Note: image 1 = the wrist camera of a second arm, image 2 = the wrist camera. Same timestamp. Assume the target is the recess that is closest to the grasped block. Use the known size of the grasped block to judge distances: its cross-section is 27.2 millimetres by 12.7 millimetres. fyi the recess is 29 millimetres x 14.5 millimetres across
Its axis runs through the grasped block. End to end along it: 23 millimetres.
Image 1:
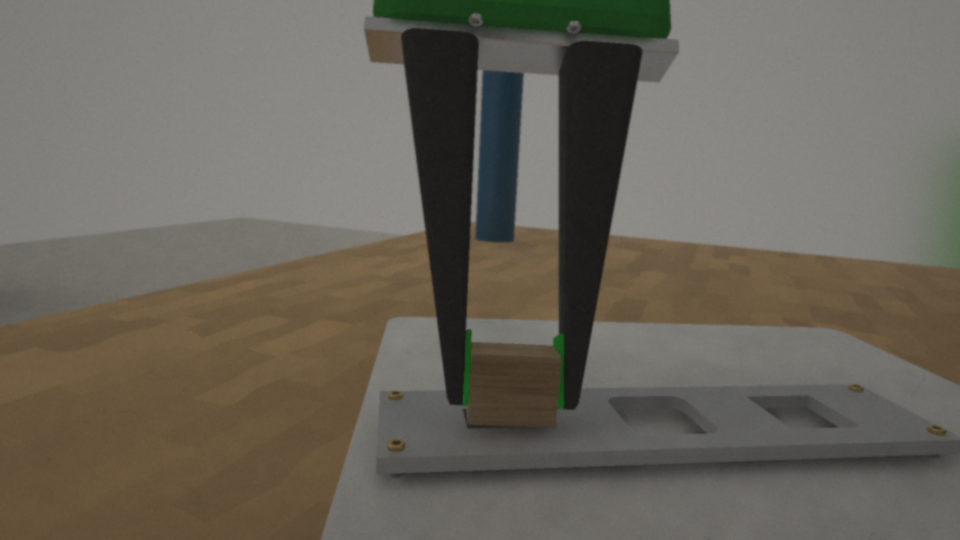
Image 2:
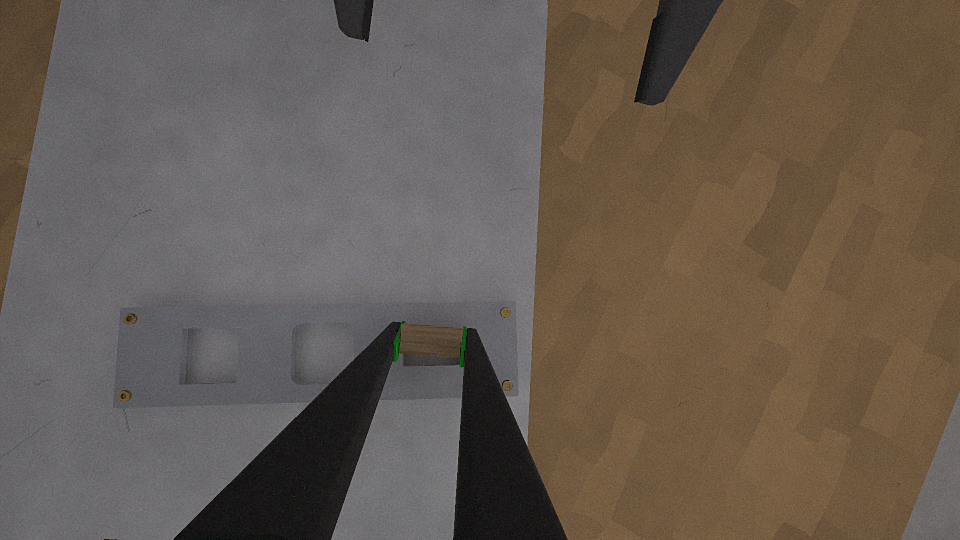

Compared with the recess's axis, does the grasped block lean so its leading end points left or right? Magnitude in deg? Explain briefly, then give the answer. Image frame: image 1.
Leading end at (509, 418)
20 mm back along its center line: (514, 357)
If it were straight, that would be at (513, 358)
The difference has a component of 0.9 px right
At about 3.21 px/mm, that's 0.9 / 3.21 = 0.3 mm
Its rear end leans asin(0.3 / 20) = 1° that way, so its leading end points left
Answer: left, 1°
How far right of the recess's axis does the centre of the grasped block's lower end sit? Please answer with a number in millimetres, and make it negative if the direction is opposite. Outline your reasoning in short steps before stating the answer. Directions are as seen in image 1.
Leading end at (509, 418), recess at (508, 417)
Gap along the axis ≈ 2.6 mm
Pushed straight in, it lands at (509, 425)
Its miss has a component of 1.2 px right
Scale that way ≈ 3.09 px/mm
Offset = 1.2 / 3.09 = 0.4 mm
Answer: 0.4
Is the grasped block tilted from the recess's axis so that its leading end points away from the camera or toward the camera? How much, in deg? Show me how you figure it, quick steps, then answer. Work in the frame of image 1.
Leading end at (509, 418)
20 mm back along its center line: (514, 357)
If it were straight, that would be at (513, 358)
The difference has a component of 0.6 px away from the camera
At about 1.09 px/mm, that's 0.6 / 1.09 = 0.6 mm
Its rear end leans asin(0.6 / 20) = 2° that way, so its leading end points toward the camera
Answer: toward, 2°
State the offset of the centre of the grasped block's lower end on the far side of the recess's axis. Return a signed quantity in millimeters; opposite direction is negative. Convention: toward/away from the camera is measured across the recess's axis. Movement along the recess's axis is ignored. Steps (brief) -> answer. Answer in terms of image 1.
Leading end at (509, 418), recess at (508, 417)
Gap along the axis ≈ 2.6 mm
Pushed straight in, it lands at (509, 425)
Its miss has a component of 8.2 px toward the camera
Scale that way ≈ 1.37 px/mm
Offset = 8.2 / 1.37 = 6.0 mm
Answer: -6.0
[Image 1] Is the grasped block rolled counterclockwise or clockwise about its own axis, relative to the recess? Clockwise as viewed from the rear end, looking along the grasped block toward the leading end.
clockwise
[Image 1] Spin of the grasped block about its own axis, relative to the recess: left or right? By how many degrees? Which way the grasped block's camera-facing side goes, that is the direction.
left, 6°
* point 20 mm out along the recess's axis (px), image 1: (511, 359)
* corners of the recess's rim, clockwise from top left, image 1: (462, 408), (545, 407), (557, 426), (467, 428)
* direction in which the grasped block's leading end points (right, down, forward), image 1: [-0.06, 0.98, 0.17]
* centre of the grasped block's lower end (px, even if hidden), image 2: (433, 338)
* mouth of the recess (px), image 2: (432, 350)
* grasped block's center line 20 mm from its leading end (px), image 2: (431, 340)
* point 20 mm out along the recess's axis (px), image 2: (430, 353)
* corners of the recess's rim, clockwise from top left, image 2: (402, 336), (461, 335), (461, 365), (402, 366)
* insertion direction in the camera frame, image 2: [-0.06, 0.12, 0.99]
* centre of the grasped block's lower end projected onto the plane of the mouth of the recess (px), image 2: (434, 338)
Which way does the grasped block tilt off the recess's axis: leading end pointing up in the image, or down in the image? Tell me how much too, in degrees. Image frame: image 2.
up, 1°
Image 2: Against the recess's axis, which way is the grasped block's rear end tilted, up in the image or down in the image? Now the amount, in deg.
down, 1°
